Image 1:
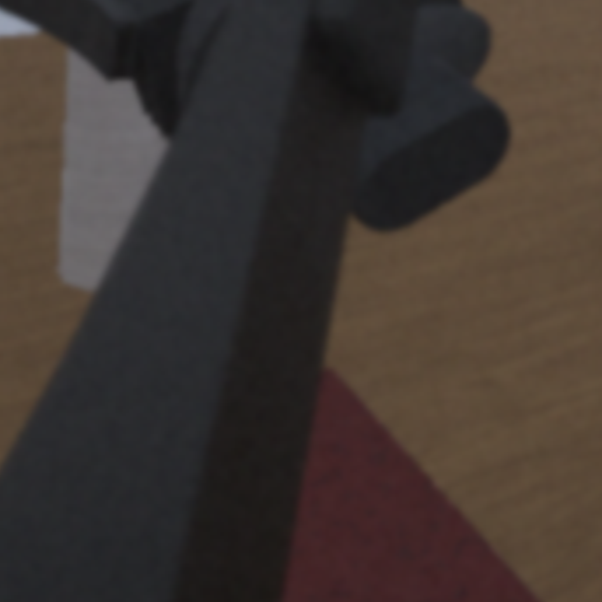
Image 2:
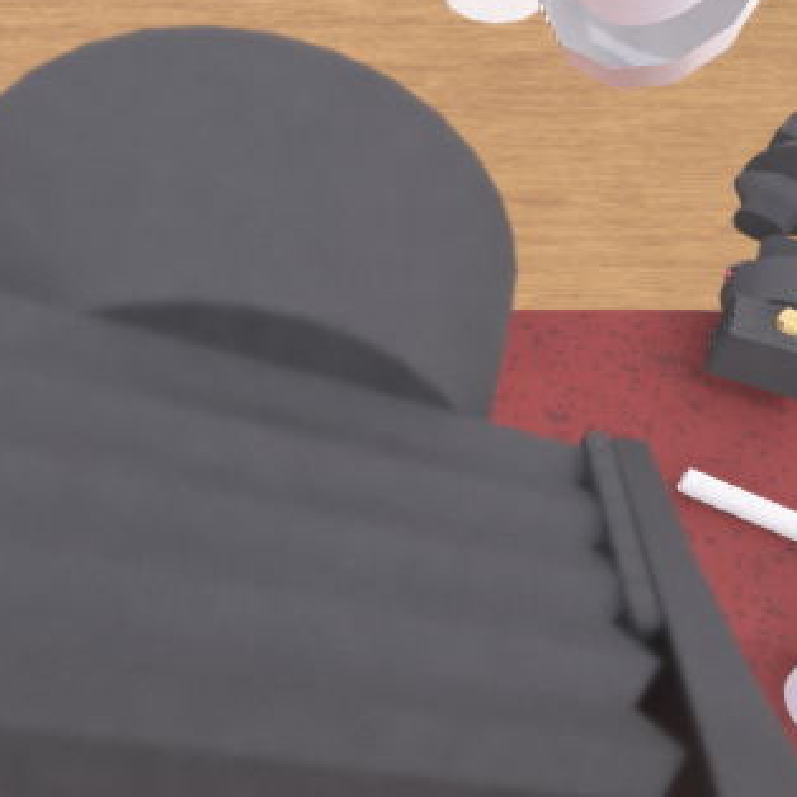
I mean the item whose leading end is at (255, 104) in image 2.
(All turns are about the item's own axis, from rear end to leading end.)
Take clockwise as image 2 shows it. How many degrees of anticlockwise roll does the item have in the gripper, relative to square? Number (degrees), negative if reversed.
-21
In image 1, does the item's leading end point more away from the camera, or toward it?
Toward
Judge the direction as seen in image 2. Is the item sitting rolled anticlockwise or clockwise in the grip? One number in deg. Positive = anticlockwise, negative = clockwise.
-21
